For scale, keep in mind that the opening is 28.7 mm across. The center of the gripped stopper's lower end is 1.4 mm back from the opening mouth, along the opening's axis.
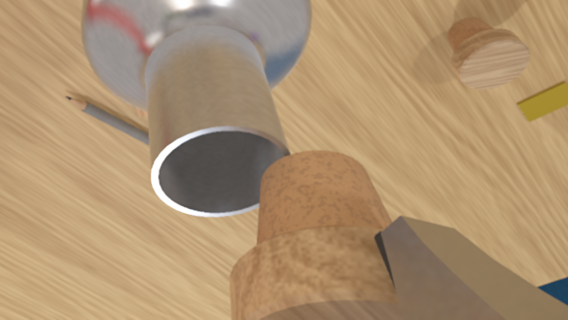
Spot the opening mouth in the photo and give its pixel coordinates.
(221, 174)

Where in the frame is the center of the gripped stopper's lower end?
(313, 183)

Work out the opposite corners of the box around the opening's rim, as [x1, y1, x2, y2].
[157, 130, 286, 213]

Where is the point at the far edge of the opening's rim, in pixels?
(234, 211)

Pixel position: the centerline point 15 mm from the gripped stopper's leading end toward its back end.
(325, 245)

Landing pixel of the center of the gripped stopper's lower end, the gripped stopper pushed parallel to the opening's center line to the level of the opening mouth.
(311, 178)

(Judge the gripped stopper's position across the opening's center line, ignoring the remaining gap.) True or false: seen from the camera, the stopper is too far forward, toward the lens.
False

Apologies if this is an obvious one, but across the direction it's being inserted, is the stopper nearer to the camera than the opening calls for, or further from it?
further

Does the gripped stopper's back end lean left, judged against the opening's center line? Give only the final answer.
Yes

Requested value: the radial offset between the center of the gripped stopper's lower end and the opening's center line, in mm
20
